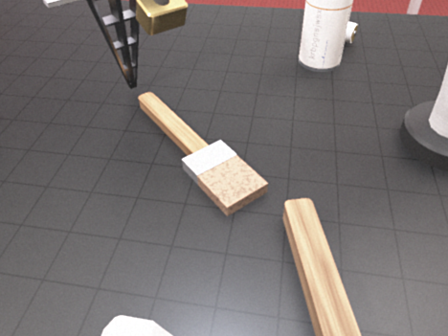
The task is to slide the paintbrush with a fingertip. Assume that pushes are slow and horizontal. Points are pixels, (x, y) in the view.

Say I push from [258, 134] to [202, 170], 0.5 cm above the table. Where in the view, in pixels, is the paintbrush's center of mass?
[199, 151]

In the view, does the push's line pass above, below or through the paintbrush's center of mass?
Below it

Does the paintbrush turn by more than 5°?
Yes
